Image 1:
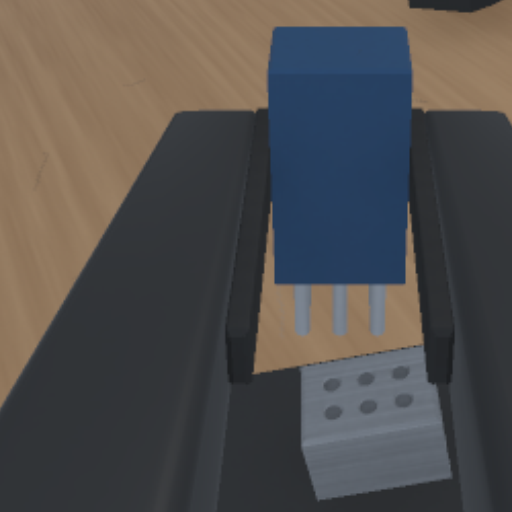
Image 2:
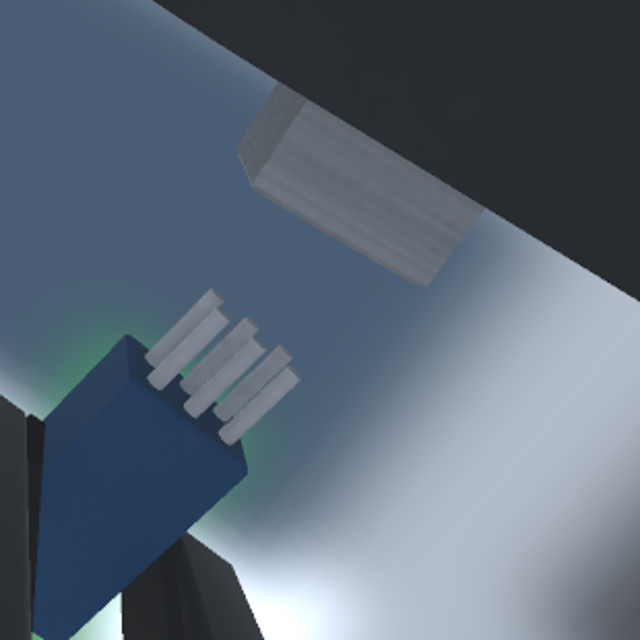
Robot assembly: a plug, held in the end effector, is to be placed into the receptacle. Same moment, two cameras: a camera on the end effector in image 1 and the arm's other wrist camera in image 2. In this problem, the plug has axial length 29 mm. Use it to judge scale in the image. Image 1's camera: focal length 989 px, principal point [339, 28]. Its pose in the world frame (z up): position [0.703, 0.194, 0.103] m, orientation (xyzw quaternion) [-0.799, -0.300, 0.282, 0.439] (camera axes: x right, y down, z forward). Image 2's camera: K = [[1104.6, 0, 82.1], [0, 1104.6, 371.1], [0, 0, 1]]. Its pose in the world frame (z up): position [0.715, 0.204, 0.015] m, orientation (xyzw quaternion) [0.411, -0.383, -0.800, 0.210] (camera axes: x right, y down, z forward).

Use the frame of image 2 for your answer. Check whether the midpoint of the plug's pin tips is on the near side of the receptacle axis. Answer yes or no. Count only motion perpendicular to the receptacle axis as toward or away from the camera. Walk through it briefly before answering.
Image 2: leading end at [256, 333], receptacle at [324, 218]
Image 1: leading end at [339, 317], receptacle at [366, 391]
Let g be the gap along the axis, d the offset away from image 2's camera, and s the offset to the right in image 2
s ≈ 0.6 mm
In image 2 it looks 9.3 mm out along the axis: 0.99 g - 0.15 d = 9.3
In image 1 it looks 7.0 mm out along the axis: 0.68 g + 0.72 d - 0.14 s = 7.0
Solving: g = 9.5 mm, d = 0.8 mm
=> no
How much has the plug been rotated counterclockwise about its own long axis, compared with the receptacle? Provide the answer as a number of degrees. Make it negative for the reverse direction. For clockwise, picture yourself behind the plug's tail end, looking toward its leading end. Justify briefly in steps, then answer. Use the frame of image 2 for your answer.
Across its leading end, its midline runs from [216, 299] to [295, 365]
Matched to the receptacle, that would run from [215, 298] to [295, 366]
So it's rolled about 2° clockwise
=> -2
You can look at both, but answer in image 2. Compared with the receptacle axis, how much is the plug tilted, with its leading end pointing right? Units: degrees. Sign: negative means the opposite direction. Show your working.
Leading end at [256, 333]
20 mm back along its center line: [75, 510]
If it were straight, that would be at [114, 536]
The difference has a component of 46.8 px left
At about 12.82 px/mm, that's 46.8 / 12.82 = 3.7 mm
Its tail end leans asin(3.7 / 20) = 11° that way, so its leading end points right
=> 11
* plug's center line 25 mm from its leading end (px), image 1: [339, 89]
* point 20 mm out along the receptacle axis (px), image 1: [327, 234]
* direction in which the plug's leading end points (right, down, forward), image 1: [0.00, 0.89, 0.45]
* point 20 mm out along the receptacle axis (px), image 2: [169, 442]
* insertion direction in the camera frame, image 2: [0.50, -0.79, -0.37]
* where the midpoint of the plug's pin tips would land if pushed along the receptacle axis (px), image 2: [333, 222]
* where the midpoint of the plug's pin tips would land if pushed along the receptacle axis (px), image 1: [357, 387]
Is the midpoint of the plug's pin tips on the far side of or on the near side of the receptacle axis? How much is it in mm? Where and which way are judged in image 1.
far side, 0.7 mm
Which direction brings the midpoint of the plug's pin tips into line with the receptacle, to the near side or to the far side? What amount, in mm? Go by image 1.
near side, 0.7 mm
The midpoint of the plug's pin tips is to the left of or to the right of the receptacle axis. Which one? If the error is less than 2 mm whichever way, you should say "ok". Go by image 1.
ok
